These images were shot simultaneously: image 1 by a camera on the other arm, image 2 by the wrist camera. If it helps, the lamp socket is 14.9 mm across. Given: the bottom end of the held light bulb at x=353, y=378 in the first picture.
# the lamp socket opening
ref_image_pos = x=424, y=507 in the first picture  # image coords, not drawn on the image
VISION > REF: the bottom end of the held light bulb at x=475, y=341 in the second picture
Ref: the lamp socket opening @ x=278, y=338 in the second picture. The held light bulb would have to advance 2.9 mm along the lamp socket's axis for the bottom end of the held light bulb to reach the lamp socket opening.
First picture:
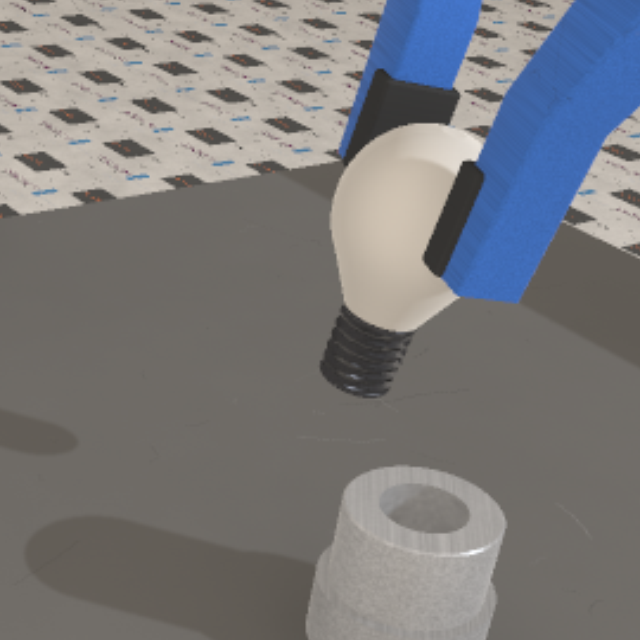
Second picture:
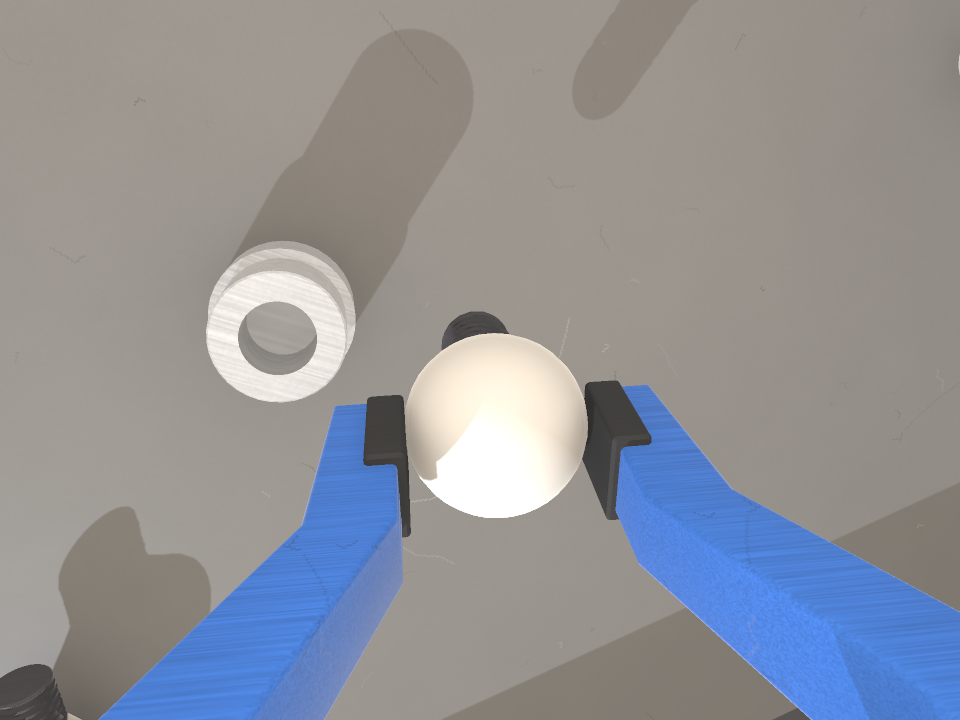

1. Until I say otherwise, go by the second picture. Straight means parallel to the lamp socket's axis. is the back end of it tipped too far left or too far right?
left

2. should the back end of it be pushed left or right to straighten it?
right

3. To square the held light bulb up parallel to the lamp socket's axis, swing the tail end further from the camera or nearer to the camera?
nearer

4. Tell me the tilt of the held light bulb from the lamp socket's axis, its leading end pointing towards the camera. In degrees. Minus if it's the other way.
8

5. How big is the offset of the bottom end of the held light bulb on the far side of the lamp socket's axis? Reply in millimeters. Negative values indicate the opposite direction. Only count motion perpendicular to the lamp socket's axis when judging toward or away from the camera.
8
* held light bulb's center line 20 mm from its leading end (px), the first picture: x=394, y=279
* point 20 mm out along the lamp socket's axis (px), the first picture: x=451, y=397
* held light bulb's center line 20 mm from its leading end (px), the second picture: x=487, y=389
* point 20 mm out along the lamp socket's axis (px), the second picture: x=269, y=370
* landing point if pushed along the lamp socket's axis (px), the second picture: x=472, y=337
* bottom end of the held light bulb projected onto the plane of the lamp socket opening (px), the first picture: x=350, y=392
